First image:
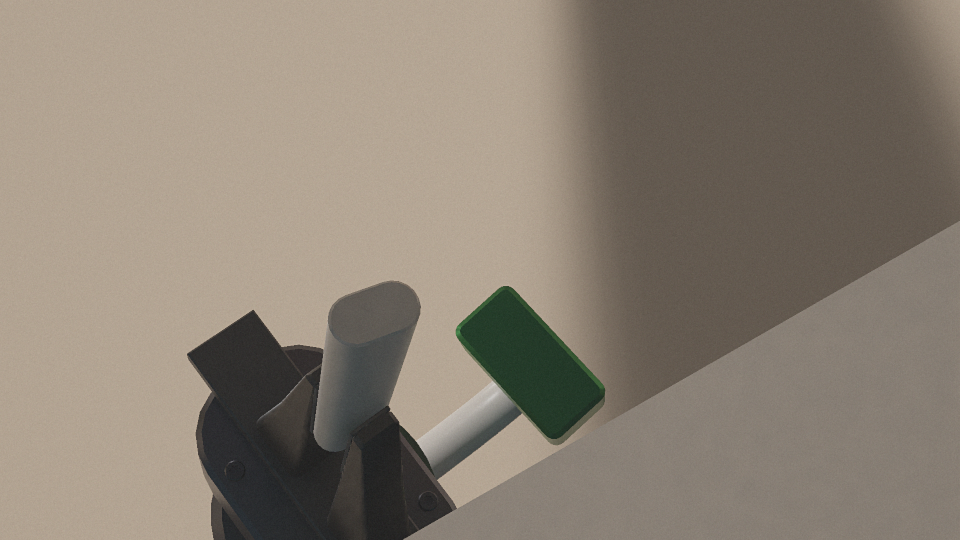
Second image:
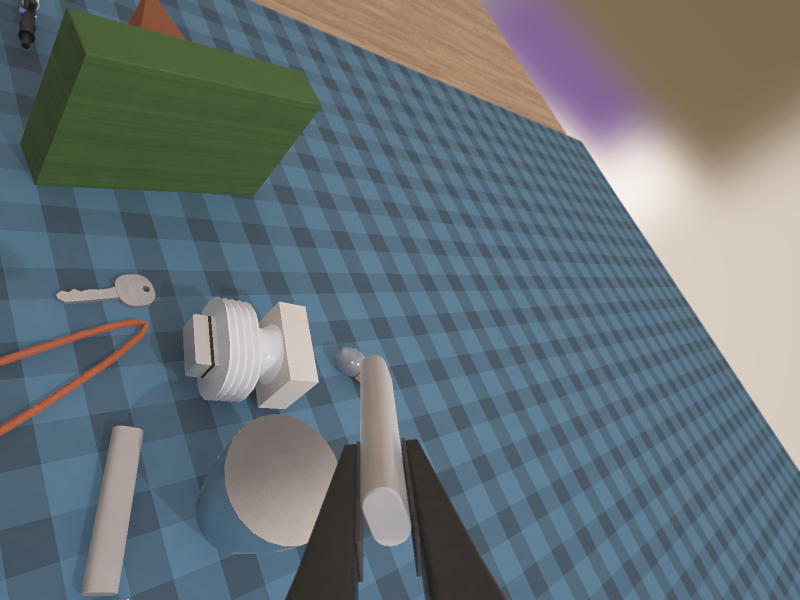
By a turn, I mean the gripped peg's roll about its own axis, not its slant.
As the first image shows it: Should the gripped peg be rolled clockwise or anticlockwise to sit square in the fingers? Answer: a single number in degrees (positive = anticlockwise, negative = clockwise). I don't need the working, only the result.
15
